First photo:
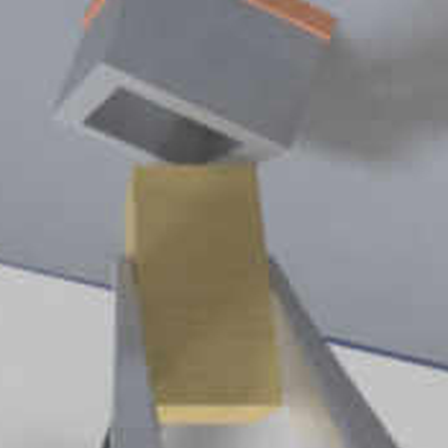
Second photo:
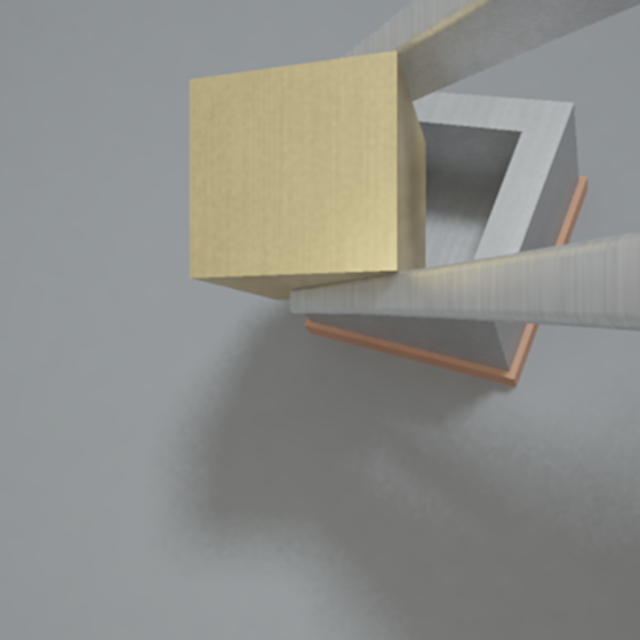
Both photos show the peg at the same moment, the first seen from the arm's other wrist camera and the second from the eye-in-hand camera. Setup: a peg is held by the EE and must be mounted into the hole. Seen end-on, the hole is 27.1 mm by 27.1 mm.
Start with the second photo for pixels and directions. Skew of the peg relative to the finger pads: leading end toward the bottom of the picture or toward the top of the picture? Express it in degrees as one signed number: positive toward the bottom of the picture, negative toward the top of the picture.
0
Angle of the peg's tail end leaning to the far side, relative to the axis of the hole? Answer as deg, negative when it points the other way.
-21
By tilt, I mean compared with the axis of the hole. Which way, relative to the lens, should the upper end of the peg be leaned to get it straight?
Away from the lens
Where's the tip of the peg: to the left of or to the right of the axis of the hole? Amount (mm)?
12 mm left
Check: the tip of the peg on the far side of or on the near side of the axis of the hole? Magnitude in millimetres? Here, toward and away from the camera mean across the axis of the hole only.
5 mm to the near side
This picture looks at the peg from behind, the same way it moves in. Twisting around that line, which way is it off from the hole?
Counterclockwise.
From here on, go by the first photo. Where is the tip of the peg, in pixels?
[185, 189]
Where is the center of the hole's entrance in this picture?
[158, 132]
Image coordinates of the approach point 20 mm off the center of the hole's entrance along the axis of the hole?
[127, 222]
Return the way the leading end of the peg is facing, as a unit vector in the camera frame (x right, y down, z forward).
[0.00, -0.90, 0.44]
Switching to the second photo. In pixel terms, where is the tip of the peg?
[348, 225]
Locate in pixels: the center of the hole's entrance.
[413, 191]
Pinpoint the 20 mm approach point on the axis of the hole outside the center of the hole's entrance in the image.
[388, 125]
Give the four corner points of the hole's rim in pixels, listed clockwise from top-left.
[367, 116], [522, 131], [467, 277], [313, 246]
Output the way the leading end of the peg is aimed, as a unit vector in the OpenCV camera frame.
[0.40, 0.00, 0.92]
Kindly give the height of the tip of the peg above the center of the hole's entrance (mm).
7
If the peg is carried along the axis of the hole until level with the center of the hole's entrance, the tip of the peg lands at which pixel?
[358, 243]
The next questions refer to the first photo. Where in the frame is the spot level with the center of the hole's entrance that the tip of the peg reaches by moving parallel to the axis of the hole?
[195, 160]
